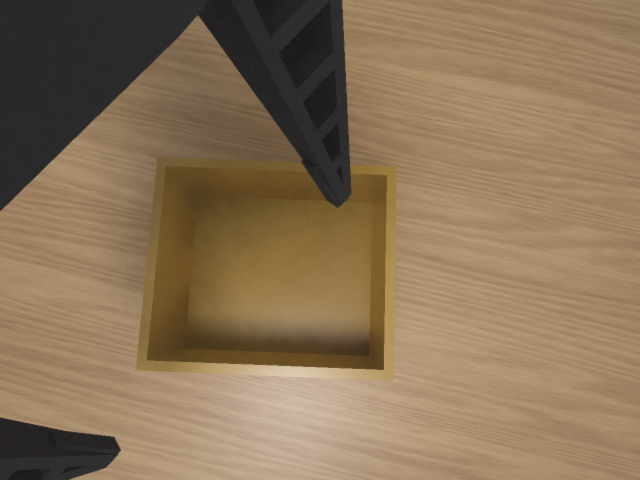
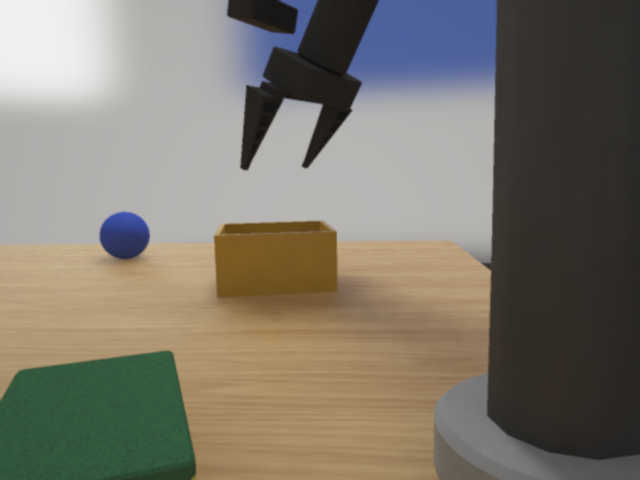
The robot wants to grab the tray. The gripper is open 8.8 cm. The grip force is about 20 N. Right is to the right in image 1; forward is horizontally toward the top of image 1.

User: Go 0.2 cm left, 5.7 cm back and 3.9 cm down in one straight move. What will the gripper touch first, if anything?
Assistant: Nothing
